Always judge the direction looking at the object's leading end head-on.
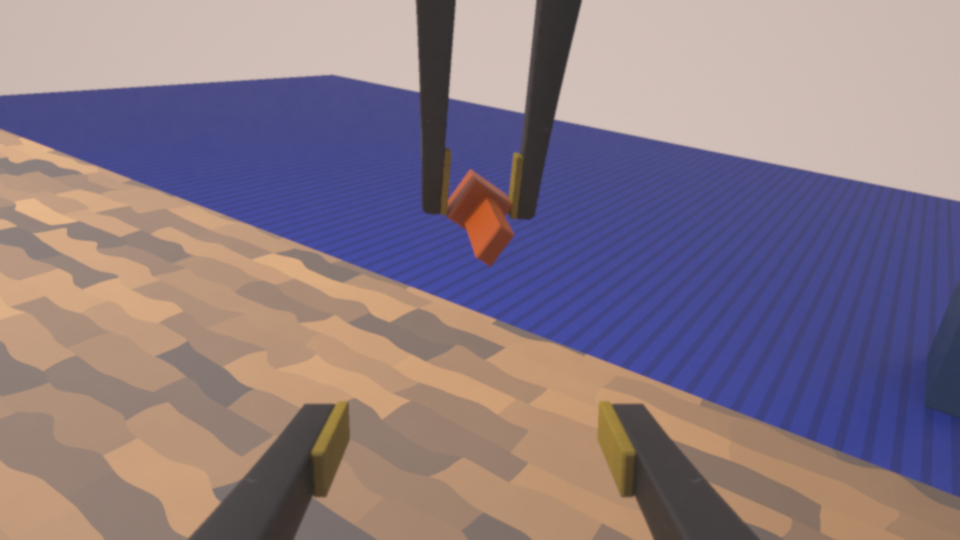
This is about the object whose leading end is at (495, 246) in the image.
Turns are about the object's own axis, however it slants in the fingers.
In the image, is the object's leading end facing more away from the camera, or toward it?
Toward

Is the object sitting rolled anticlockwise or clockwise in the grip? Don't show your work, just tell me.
Clockwise

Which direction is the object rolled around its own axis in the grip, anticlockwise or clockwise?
Clockwise
